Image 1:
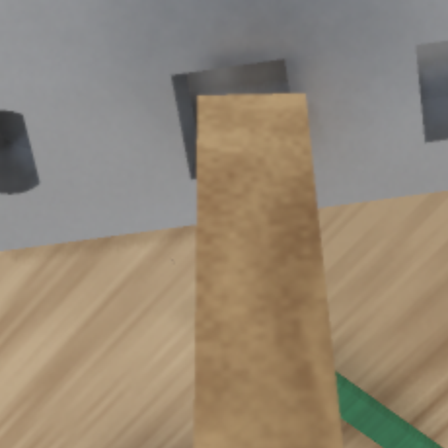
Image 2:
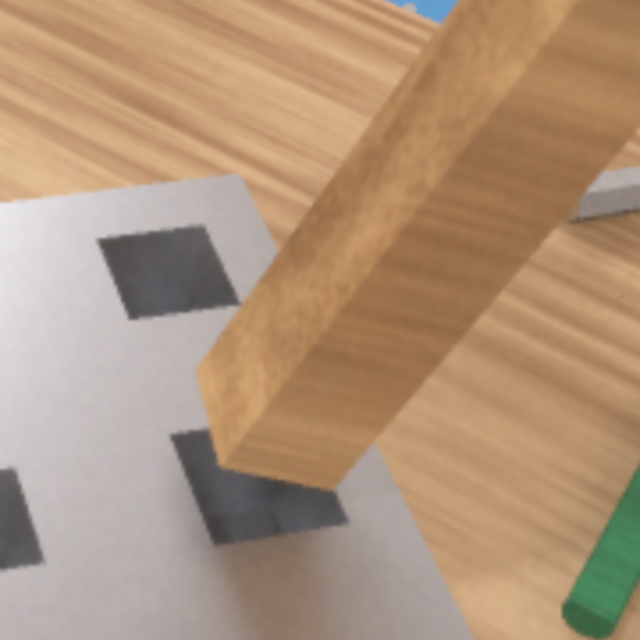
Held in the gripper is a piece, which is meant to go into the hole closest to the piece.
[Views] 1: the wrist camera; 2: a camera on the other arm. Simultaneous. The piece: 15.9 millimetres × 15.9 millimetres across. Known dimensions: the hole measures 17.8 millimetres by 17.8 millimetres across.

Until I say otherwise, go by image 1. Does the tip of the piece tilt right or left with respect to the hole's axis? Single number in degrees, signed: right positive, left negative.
-3
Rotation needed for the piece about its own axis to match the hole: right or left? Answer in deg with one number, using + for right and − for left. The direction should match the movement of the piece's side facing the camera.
-8
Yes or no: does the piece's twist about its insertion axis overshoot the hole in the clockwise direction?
Yes
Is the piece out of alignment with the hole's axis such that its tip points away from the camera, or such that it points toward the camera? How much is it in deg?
Toward, 20 degrees
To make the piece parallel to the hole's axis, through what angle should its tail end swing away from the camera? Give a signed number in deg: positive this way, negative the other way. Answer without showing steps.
-20
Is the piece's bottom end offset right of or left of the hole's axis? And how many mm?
Right, 2.5 mm
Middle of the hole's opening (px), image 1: (236, 120)
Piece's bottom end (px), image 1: (252, 135)
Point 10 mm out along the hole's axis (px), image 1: (235, 143)
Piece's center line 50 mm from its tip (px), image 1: (264, 411)
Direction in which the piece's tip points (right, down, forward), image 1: [-0.04, -0.68, 0.73]
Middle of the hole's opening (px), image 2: (257, 478)
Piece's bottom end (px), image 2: (262, 429)
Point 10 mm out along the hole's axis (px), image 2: (271, 427)
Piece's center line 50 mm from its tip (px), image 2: (494, 130)
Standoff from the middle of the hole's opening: 6.6 mm
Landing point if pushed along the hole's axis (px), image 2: (253, 462)
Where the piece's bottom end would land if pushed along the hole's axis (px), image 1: (252, 120)
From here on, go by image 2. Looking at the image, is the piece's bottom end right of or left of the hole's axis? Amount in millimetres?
Left, 1.0 mm
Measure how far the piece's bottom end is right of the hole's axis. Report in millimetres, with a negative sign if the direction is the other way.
-1.0
